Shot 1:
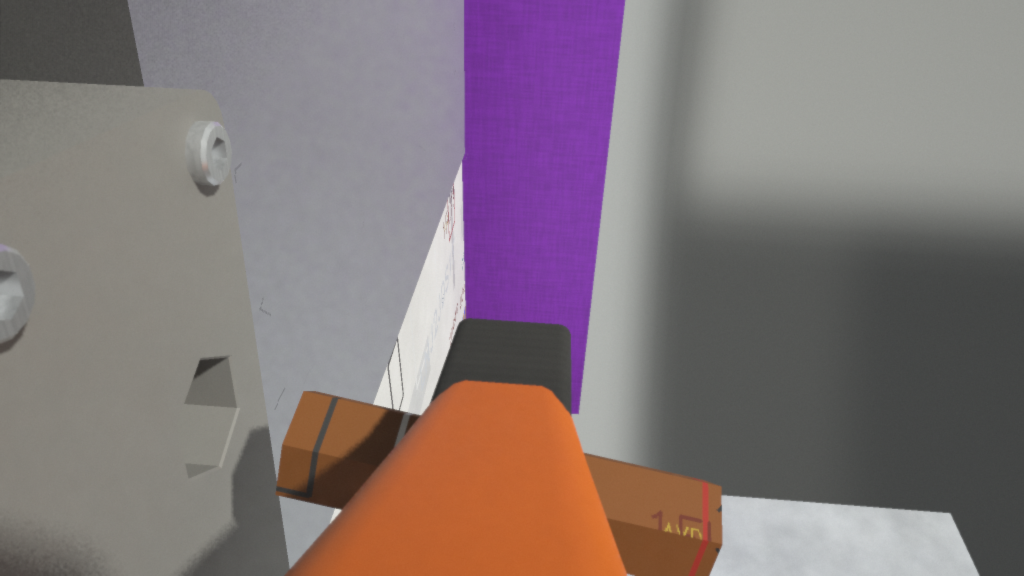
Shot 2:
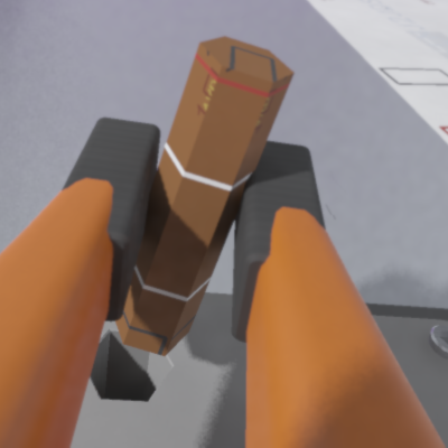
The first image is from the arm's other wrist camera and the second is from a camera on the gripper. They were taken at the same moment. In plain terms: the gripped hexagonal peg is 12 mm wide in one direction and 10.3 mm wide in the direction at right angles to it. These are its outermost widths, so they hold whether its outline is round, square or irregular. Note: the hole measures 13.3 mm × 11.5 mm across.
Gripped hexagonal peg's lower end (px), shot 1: (296, 440)
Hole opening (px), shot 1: (211, 415)
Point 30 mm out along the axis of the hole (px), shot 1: (504, 437)
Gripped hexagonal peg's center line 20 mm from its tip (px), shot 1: (485, 483)
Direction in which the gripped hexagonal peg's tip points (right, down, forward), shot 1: [-0.97, -0.23, -0.03]
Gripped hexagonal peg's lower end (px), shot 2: (149, 320)
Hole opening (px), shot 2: (128, 362)
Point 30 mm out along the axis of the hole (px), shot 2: (145, 197)
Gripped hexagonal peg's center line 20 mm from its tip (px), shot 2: (190, 211)
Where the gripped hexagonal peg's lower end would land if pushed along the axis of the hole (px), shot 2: (144, 363)
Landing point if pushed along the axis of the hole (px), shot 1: (215, 434)
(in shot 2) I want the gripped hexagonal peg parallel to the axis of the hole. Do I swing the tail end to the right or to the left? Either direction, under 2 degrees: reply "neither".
Left
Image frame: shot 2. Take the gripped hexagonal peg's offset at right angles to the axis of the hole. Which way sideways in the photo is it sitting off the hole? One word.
right
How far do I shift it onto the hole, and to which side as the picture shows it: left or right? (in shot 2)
2.5 mm to the left
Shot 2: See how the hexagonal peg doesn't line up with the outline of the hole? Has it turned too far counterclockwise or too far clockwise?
clockwise
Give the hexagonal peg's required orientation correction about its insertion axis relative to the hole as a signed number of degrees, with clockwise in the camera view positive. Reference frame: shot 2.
-6°
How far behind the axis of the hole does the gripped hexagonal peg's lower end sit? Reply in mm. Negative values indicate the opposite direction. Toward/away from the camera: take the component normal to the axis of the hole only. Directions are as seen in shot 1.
1.7
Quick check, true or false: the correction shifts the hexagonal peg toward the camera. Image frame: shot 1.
True
